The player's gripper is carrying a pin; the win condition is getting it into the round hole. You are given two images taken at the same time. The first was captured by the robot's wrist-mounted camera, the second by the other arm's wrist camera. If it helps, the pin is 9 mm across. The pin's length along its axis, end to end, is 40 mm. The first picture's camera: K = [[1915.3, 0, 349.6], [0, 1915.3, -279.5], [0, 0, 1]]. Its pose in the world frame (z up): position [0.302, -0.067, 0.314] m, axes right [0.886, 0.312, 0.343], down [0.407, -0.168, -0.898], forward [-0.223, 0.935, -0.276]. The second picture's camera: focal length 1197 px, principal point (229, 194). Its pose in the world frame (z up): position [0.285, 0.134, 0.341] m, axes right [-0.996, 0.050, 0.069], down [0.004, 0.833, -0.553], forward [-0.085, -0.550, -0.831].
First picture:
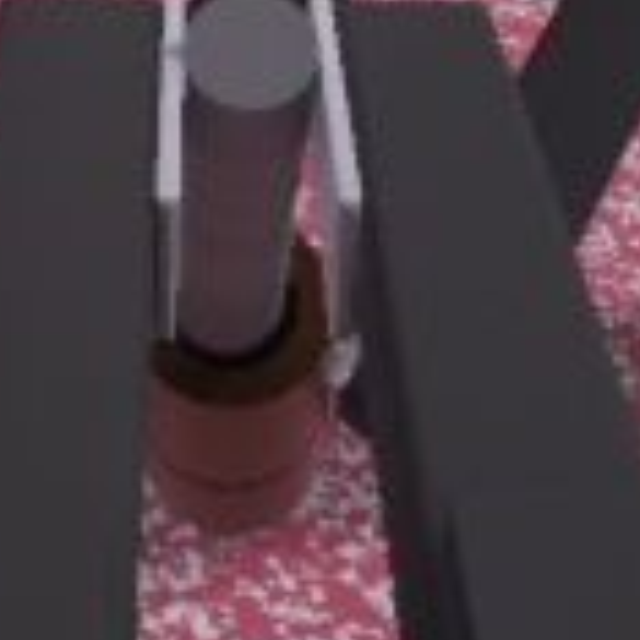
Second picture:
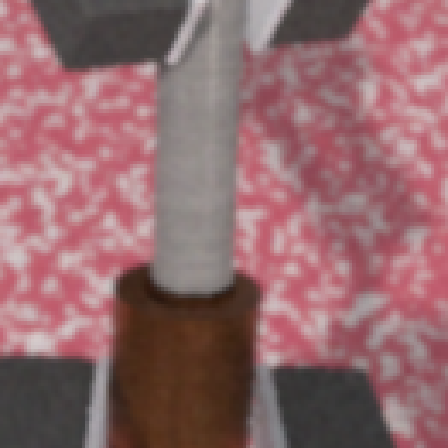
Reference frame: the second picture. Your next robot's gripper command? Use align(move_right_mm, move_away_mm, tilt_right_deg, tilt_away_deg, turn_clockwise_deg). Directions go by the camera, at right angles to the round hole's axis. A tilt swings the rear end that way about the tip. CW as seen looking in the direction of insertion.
align(-0.4, -0.3, 2, 1, 0)
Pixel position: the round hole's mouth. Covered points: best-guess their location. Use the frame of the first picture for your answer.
(233, 306)
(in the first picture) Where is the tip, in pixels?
(227, 298)
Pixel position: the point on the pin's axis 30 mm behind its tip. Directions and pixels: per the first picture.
(244, 120)
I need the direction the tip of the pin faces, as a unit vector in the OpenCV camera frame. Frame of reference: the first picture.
[-0.09, 0.64, 0.76]
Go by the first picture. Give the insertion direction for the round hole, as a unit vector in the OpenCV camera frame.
[-0.05, 0.64, 0.77]
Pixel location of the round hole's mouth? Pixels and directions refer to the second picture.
(188, 288)
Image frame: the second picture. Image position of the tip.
(193, 275)
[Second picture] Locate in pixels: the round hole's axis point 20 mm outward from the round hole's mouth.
(199, 116)
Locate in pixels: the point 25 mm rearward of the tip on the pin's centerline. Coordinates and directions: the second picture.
(199, 57)
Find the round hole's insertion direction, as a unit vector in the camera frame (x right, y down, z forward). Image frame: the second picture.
[-0.07, 0.94, 0.33]
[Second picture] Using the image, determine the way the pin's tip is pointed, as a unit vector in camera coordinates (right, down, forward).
[-0.04, 0.93, 0.36]
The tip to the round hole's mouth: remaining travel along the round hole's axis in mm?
1.5 mm
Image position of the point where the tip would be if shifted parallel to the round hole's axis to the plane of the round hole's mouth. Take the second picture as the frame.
(192, 287)
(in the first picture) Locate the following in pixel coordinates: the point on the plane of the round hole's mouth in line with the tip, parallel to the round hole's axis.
(227, 305)
